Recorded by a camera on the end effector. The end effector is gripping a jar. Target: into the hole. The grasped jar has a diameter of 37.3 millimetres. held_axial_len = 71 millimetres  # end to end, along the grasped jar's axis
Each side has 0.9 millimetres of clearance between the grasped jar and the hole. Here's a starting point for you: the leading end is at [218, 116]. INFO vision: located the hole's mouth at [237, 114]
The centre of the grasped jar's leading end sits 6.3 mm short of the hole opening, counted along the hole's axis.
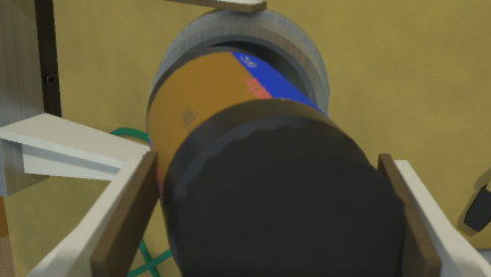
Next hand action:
Tilt the jar's tail end 16° left and 5° away from the camera, pivoting on its leading end. Move the jar 5 mm right. Then guide it straight in.
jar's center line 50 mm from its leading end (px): [267, 202]
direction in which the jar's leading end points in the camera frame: [-0.24, -0.37, 0.90]
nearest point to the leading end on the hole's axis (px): [235, 122]
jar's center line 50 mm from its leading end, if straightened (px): [188, 207]
